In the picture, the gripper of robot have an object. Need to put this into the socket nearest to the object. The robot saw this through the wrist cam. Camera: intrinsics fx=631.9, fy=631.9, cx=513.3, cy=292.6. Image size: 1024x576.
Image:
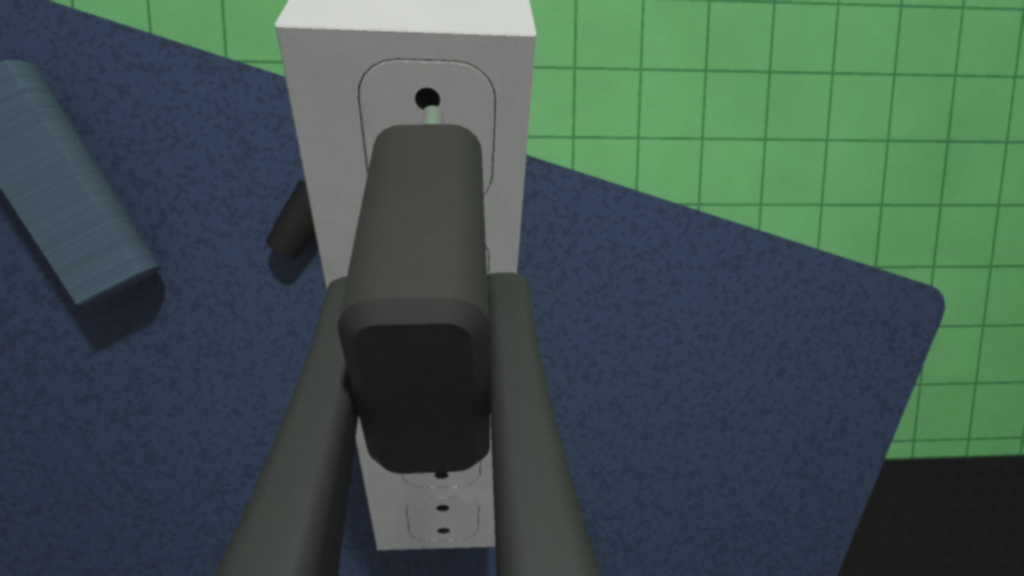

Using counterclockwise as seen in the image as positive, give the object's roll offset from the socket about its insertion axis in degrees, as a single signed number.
2

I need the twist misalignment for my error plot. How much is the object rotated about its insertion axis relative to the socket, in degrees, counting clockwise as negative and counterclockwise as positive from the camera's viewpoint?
2°

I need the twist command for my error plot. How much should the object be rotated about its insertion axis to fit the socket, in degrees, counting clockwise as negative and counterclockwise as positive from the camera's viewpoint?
-2°

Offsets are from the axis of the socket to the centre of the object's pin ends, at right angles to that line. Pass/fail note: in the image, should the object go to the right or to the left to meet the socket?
To the left

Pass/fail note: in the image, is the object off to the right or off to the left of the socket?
Off to the right

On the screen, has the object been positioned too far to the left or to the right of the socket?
It has been positioned too far to the right.

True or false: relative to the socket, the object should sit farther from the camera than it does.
True

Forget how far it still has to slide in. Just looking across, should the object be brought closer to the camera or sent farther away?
farther away
